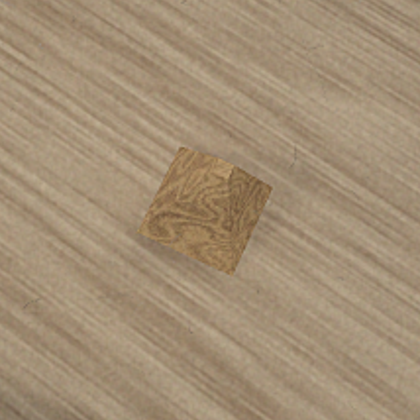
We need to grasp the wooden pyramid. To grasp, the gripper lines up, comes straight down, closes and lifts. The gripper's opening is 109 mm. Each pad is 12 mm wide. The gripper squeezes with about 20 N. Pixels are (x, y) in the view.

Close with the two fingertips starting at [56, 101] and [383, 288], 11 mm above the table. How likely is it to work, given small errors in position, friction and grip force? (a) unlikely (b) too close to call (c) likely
c
